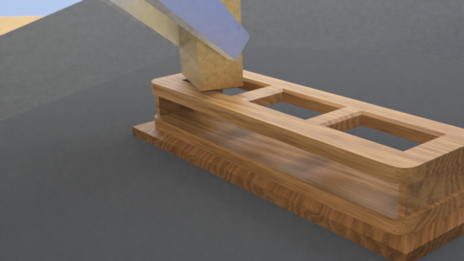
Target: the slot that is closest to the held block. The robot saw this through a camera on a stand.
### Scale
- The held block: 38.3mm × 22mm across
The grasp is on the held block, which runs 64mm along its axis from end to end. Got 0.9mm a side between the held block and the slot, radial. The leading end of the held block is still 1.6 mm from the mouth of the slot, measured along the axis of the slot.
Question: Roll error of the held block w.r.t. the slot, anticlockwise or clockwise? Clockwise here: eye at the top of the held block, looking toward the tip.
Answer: Clockwise

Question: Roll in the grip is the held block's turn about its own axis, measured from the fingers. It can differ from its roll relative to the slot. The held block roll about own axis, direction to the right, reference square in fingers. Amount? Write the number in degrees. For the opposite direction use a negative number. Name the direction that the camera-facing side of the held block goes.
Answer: -20

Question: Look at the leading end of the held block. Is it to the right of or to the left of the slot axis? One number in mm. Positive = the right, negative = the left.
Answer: -7.5

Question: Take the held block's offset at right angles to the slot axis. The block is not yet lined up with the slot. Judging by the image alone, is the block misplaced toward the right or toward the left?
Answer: Toward the left

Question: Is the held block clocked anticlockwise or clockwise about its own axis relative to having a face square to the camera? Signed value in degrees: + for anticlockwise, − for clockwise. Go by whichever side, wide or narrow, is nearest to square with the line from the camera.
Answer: 15
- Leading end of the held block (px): [211, 80]
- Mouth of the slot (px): [225, 82]
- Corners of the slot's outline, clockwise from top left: [184, 80], [220, 71], [268, 85], [231, 95]
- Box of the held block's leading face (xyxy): [182, 70, 241, 92]
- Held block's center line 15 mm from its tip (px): [209, 51]
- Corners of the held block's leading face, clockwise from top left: [182, 74], [219, 70], [241, 86], [201, 92]
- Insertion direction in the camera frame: [0.04, 0.94, 0.33]
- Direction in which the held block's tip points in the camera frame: [0.04, 0.94, 0.33]
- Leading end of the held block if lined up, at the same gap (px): [225, 79]
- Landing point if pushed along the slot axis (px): [211, 83]
